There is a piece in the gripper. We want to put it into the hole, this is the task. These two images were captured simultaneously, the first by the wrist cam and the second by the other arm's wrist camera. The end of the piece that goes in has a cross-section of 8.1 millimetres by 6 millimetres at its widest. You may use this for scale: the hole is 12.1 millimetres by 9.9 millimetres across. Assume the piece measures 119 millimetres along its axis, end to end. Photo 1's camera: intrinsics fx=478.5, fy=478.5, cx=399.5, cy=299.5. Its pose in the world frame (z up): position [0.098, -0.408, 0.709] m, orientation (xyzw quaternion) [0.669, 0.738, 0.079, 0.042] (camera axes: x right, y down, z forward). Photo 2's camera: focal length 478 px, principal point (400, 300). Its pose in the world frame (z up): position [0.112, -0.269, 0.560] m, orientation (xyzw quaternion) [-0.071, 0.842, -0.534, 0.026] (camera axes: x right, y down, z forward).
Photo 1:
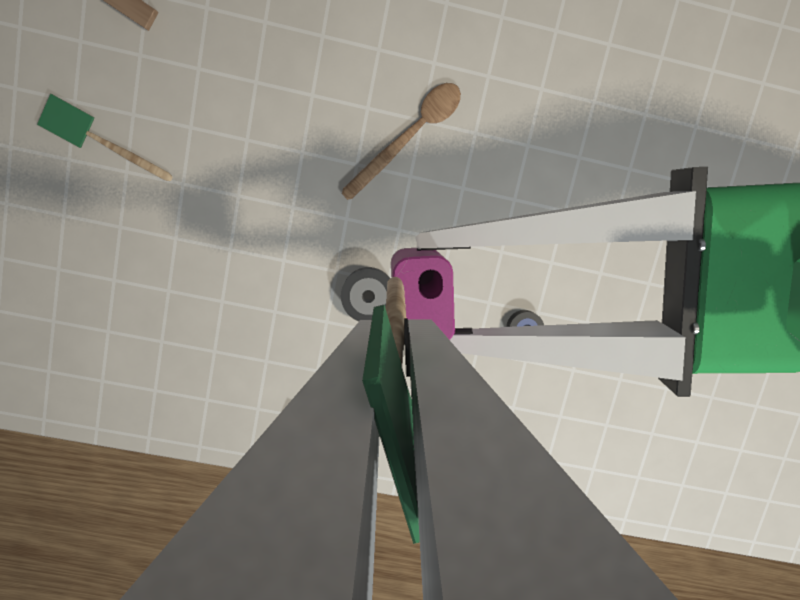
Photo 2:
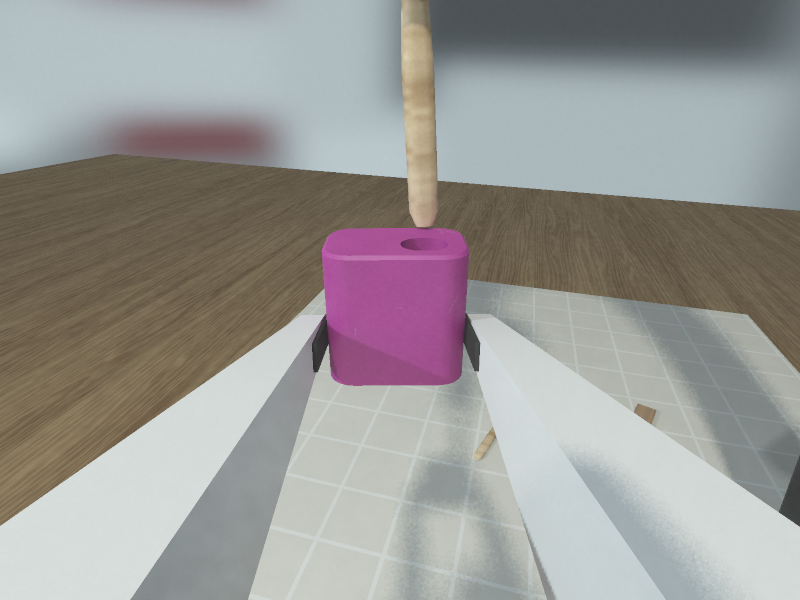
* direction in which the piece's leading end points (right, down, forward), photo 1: [-0.01, -0.27, 0.96]
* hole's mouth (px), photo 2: (424, 244)
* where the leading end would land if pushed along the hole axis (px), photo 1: (395, 284)
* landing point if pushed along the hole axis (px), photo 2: (424, 228)
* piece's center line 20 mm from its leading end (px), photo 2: (421, 150)
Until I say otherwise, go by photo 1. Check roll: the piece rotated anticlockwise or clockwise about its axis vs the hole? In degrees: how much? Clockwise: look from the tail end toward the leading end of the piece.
12° anticlockwise
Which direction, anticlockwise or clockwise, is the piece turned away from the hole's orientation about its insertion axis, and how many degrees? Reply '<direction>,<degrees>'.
anticlockwise,12
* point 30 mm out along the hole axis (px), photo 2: (426, 118)
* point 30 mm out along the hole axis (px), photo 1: (439, 299)
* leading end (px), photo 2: (424, 225)
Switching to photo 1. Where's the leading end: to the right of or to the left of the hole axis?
left
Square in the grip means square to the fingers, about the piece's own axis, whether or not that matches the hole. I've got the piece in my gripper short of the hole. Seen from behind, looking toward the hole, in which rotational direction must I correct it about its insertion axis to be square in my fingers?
Clockwise
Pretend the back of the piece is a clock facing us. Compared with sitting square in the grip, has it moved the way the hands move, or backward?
It has moved backward, 15°.
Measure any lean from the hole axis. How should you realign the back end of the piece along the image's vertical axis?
Tilt it up
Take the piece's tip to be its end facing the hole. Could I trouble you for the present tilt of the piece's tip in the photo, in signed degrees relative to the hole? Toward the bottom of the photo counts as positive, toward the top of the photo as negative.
-4°
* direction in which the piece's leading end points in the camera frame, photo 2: [0.06, 0.92, 0.39]
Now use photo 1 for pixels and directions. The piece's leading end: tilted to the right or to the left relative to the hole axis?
right
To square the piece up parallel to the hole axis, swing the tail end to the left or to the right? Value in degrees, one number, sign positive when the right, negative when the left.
2
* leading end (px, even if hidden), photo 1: (395, 284)
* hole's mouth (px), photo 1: (430, 284)
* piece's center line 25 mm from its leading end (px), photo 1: (395, 301)
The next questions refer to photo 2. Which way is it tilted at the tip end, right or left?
right
